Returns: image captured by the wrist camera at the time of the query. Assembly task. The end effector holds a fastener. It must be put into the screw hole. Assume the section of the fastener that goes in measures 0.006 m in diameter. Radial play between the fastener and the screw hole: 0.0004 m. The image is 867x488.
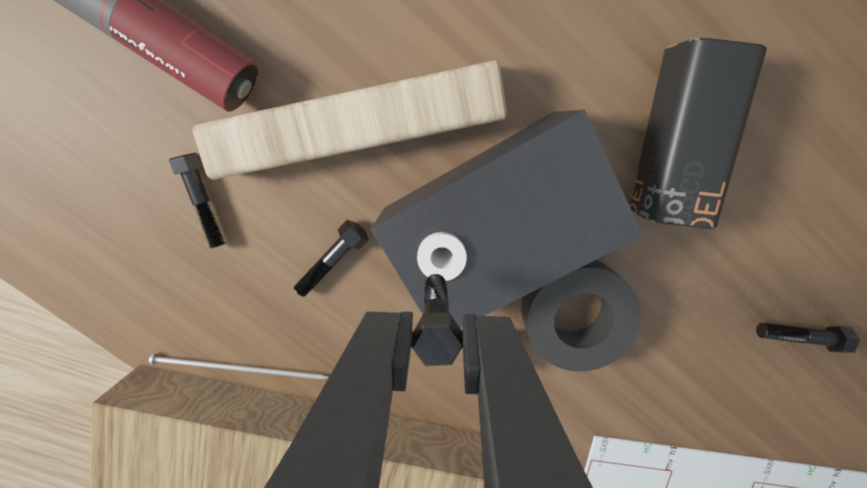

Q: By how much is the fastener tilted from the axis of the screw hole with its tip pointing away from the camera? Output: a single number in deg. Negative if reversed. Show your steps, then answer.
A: Tip at (435, 283)
30 mm back along its center line: (437, 338)
If it were straight, that would be at (433, 334)
The difference has a component of 3.7 px away from the camera
At about 4.46 px/mm, that's 3.7 / 4.46 = 0.8 mm
Its tail end leans asin(0.8 / 30) = 2° that way, so its tip points towards the camera
Final answer: -2
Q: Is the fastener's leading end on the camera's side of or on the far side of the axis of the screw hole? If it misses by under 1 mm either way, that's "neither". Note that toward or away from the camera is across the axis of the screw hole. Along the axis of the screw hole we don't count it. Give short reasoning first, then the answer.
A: Tip at (435, 283), screw hole at (441, 257)
Gap along the axis ≈ 11.9 mm
Pushed straight in, it lands at (436, 269)
Its miss has a component of 11.4 px away from the camera
Scale that way ≈ 3.27 px/mm
Offset = 11.4 / 3.27 = 3.5 mm
Final answer: Far side
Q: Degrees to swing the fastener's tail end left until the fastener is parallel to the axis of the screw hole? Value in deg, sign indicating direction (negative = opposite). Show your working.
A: Tip at (435, 283)
30 mm back along its center line: (437, 338)
If it were straight, that would be at (433, 334)
The difference has a component of 3.5 px right
At about 4.9 px/mm, that's 3.5 / 4.9 = 0.7 mm
Its tail end leans asin(0.7 / 30) = 1° that way, so its tip points left
Final answer: +1
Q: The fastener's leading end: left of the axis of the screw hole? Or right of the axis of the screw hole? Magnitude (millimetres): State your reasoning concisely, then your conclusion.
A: Tip at (435, 283), screw hole at (441, 257)
Gap along the axis ≈ 11.9 mm
Pushed straight in, it lands at (436, 269)
Its miss has a component of 5.3 px left
Scale that way ≈ 3.43 px/mm
Offset = 5.3 / 3.43 = 1.5 mm
Final answer: 1.5 mm left
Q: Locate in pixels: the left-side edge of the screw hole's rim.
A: (430, 257)
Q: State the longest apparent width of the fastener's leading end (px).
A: 22
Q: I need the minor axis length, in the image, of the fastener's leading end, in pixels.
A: 20
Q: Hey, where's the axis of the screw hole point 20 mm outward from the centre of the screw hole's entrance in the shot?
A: (441, 281)
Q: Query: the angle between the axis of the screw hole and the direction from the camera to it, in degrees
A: 17
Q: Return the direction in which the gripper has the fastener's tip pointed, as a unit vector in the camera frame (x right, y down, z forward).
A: [-0.01, -0.29, 0.96]
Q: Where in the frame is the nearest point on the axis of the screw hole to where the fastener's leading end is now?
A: (441, 271)
